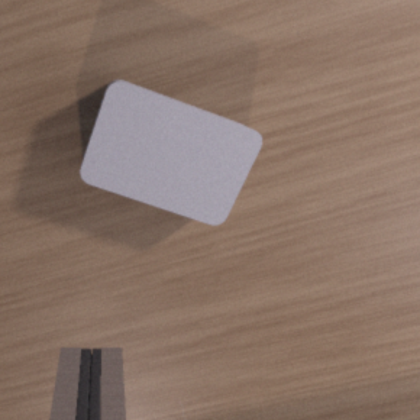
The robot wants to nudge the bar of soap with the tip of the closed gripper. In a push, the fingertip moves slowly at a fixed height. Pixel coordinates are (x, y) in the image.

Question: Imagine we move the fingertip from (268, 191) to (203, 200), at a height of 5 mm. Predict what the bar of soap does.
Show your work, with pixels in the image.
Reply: In the image, it goes mostly left.
The center of mass is at (166, 153).
The push's line passes below the center of mass.
Pushing left, below the center of mass, turns it clockwise.
Answer: It slides, and turns clockwise by about 15° (seen from above).
